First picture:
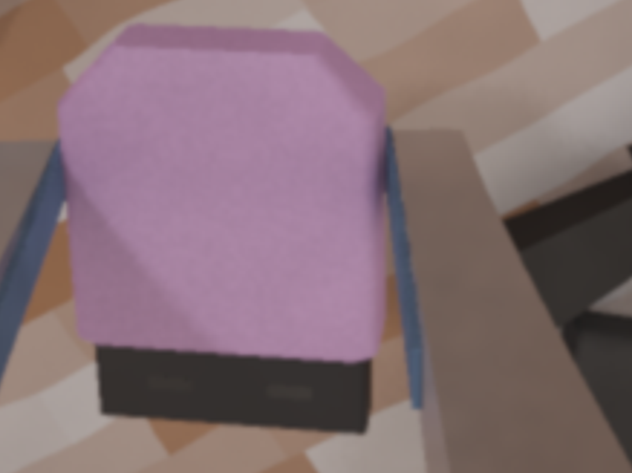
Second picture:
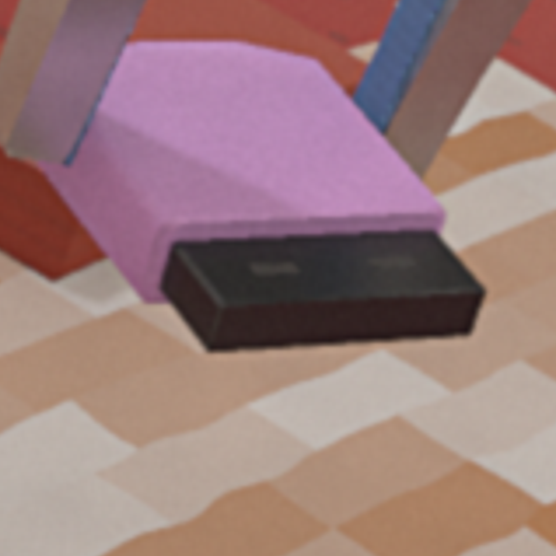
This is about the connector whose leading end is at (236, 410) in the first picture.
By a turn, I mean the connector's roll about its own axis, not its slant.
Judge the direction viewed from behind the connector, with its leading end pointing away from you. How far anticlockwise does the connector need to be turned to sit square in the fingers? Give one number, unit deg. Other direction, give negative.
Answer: 10
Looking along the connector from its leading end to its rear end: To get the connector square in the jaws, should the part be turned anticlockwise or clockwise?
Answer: clockwise
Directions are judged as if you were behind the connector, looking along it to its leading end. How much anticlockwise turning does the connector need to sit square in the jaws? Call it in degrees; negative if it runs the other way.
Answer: 10
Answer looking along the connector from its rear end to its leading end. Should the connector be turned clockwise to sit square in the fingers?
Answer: no
